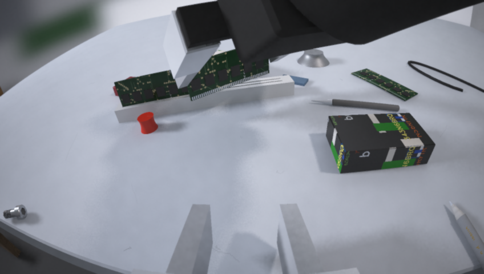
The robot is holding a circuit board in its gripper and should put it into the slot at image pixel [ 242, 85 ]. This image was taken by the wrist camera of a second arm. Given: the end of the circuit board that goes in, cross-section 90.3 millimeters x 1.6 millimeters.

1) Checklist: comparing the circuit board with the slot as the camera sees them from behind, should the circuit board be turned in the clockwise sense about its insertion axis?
Yes
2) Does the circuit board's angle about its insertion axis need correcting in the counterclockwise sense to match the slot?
No.
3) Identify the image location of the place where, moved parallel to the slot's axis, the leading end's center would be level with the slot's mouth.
(233, 94)
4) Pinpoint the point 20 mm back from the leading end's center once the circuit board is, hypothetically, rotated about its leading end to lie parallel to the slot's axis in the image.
(230, 67)
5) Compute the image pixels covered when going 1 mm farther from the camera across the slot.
0.4
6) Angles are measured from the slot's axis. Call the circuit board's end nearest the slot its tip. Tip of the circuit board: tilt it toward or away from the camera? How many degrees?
Toward, 3°
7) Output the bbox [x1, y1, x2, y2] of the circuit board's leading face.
[192, 73, 267, 100]
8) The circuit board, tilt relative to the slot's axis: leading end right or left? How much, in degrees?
0°
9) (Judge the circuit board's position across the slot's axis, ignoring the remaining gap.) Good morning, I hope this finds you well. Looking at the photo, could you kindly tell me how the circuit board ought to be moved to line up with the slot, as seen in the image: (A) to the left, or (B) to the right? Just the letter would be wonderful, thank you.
B
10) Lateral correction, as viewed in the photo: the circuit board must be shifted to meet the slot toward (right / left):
Right
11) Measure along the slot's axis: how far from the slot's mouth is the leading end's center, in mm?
10.4 mm
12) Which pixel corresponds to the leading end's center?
(232, 85)
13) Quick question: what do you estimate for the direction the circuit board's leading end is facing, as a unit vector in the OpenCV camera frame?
[0.09, 0.76, 0.64]
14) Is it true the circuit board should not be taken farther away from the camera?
No
